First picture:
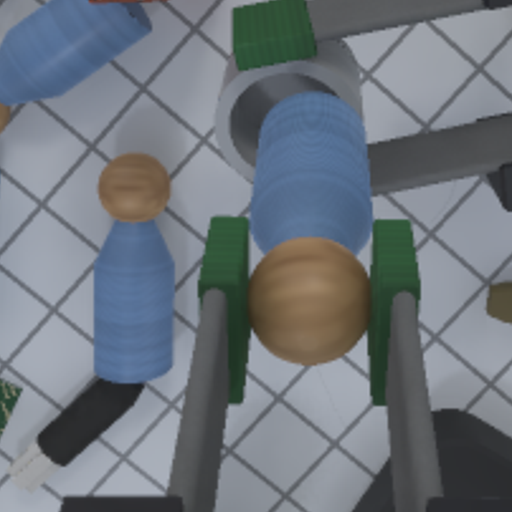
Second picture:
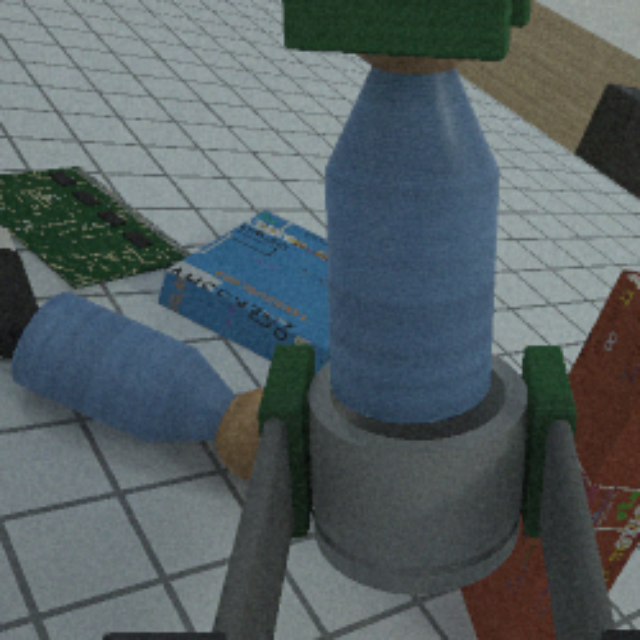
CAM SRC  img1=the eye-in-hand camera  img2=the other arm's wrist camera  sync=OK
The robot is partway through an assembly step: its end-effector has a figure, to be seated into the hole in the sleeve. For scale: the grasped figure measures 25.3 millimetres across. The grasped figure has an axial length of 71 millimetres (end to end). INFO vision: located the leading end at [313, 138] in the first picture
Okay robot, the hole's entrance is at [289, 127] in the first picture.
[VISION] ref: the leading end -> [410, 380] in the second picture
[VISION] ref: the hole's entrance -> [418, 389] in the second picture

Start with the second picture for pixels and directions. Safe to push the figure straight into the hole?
Not yet. Move the figure 5.7 mm away from the camera. Then guide it straight in.
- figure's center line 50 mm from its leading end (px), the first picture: [310, 266]
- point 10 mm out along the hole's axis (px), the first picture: [287, 147]
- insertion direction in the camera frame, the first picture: [-0.02, -0.47, 0.88]
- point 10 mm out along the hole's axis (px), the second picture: [419, 336]
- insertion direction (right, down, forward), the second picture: [-0.03, 0.93, 0.36]
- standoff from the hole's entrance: 5.0 mm
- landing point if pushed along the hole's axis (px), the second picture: [410, 408]
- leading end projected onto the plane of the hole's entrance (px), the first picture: [313, 128]
